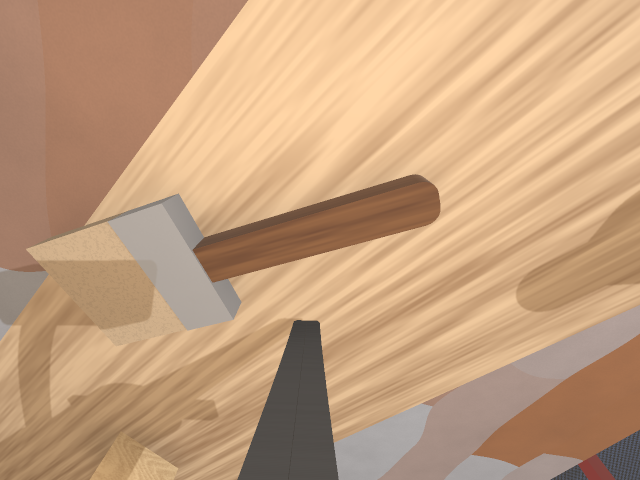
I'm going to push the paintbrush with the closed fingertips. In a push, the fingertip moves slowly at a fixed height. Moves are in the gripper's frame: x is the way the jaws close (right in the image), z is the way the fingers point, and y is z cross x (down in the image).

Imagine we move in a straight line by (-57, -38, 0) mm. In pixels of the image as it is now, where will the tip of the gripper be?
(178, 256)

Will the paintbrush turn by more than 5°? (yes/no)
no

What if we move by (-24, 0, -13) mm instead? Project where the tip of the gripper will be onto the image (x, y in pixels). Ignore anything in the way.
(254, 341)

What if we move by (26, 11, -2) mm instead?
(356, 343)

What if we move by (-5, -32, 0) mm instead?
(293, 270)
